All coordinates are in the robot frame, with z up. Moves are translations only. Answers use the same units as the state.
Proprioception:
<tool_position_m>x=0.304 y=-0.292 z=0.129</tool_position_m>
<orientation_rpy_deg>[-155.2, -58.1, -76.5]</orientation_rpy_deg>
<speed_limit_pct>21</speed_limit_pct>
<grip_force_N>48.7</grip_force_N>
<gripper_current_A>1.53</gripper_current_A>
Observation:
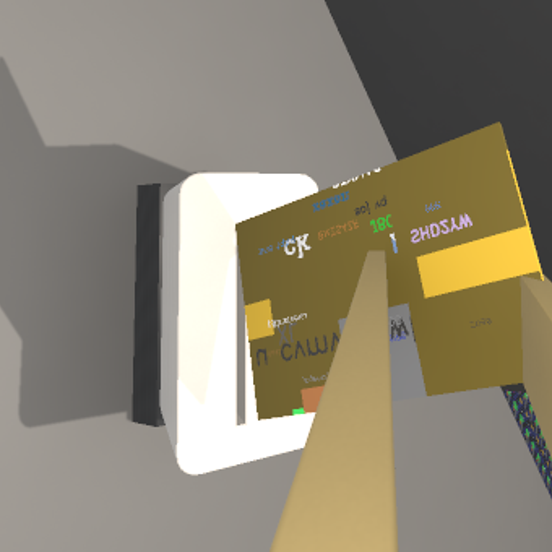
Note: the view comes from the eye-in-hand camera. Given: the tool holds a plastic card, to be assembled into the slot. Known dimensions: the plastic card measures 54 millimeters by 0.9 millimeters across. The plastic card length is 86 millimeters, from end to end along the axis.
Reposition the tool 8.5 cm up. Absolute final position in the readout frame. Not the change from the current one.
x=0.304 y=-0.292 z=0.214
